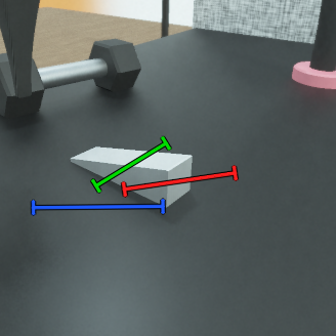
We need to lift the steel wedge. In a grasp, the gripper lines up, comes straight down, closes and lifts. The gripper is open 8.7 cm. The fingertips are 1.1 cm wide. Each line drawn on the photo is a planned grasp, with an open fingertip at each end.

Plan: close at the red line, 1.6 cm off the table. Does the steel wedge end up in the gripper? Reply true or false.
false
